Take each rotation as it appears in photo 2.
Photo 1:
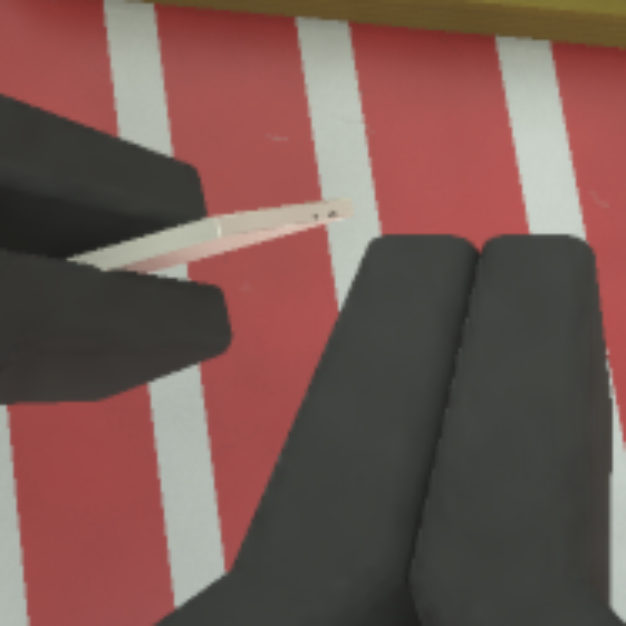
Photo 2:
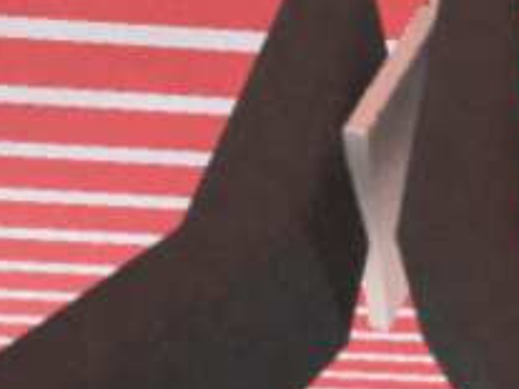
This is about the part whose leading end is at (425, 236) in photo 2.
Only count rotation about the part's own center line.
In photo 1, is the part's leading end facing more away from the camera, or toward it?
Toward

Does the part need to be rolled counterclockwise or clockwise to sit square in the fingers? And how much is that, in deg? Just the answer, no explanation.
15° counterclockwise

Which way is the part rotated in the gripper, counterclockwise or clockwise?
Clockwise
